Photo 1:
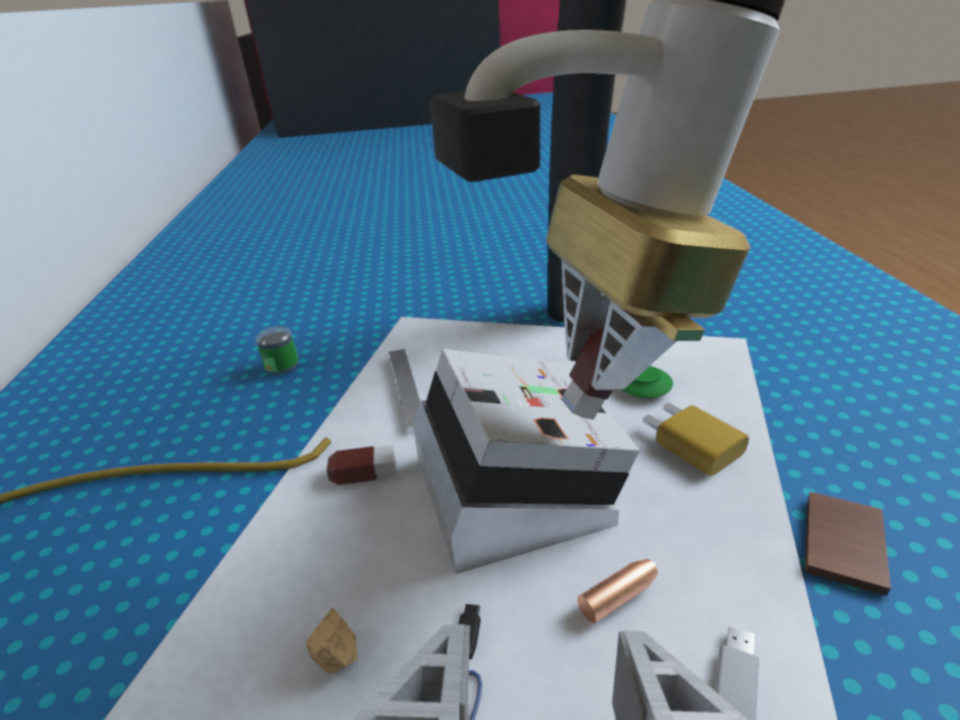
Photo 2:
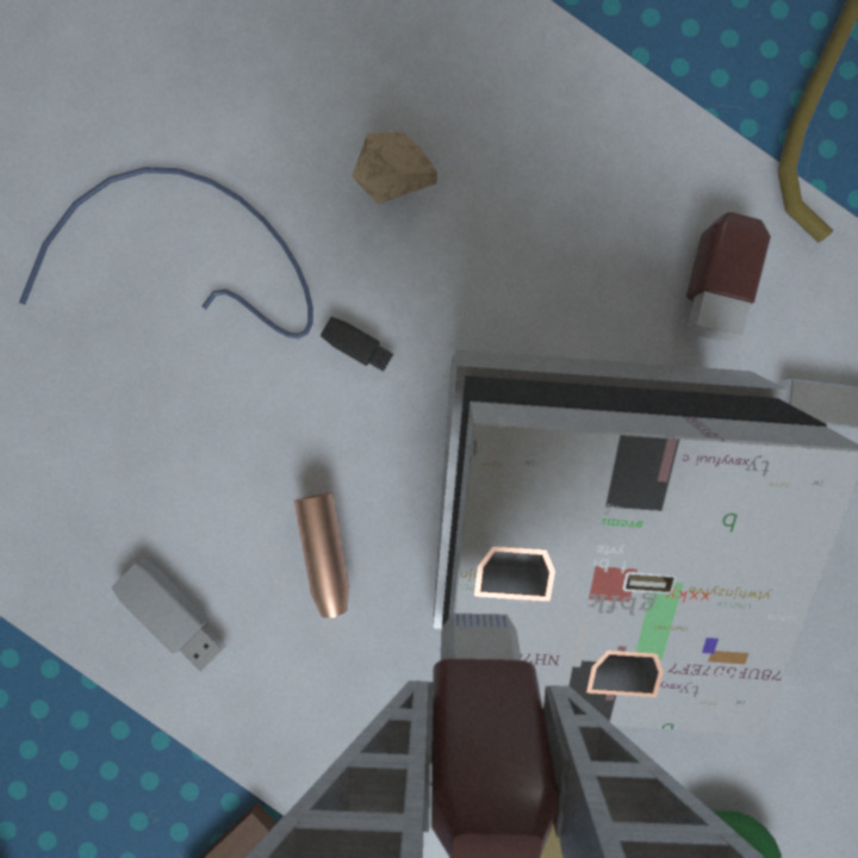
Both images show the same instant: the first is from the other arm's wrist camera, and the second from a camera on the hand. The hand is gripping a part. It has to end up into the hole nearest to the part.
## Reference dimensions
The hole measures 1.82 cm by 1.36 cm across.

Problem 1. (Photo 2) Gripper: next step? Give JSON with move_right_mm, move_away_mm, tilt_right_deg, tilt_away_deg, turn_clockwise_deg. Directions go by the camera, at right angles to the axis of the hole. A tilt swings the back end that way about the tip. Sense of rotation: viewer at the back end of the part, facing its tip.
{"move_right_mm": 11.4, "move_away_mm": -0.1, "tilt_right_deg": 1, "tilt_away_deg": -8, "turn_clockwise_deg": 3}
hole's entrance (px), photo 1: (549, 427)
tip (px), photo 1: (575, 408)
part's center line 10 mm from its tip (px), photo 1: (584, 392)
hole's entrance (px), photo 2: (515, 573)
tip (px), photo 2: (478, 632)
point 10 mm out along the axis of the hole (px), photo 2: (520, 597)
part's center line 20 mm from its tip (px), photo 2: (485, 711)
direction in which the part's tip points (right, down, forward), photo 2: [0.01, -0.48, 0.88]
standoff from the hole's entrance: 20.6 mm
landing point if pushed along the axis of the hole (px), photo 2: (473, 579)
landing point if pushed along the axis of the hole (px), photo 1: (562, 440)

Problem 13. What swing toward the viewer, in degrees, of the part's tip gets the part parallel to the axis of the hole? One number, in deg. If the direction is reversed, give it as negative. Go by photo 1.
-5

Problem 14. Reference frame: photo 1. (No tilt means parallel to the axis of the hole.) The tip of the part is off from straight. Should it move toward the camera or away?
away
